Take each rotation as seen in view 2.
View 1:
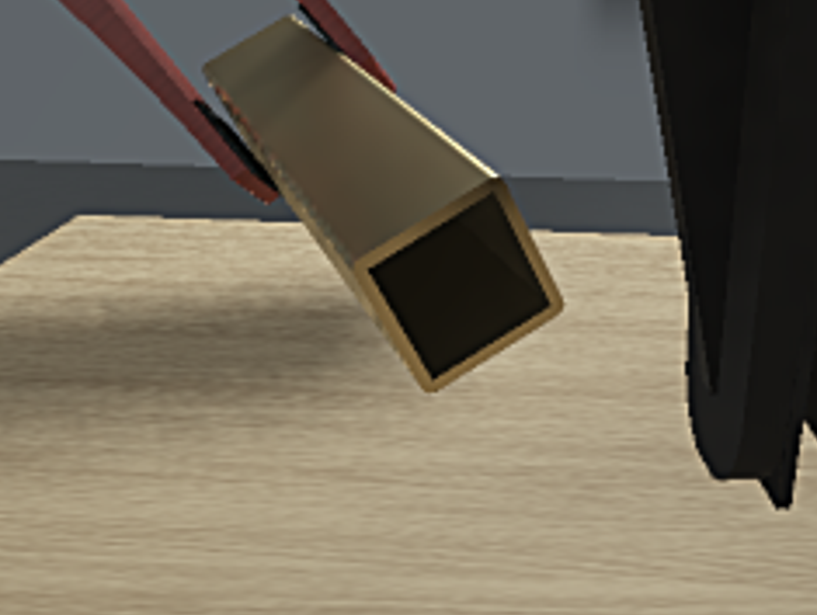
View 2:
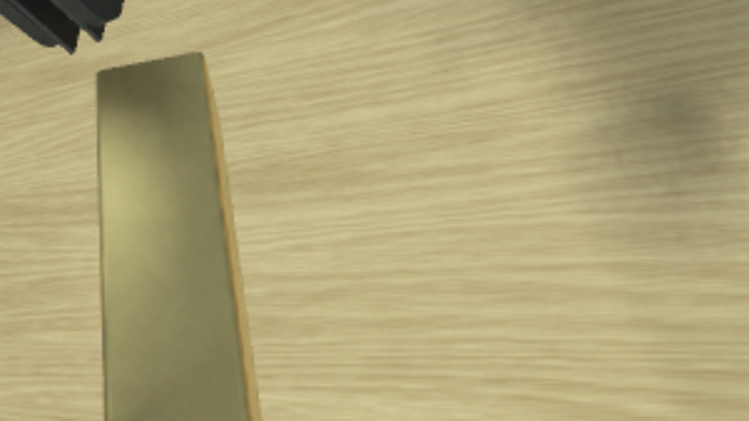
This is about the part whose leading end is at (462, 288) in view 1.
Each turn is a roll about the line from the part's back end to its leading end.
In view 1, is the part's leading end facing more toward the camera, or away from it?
Toward

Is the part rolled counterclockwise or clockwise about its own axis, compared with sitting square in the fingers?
Counterclockwise

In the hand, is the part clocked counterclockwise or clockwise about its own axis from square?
Counterclockwise
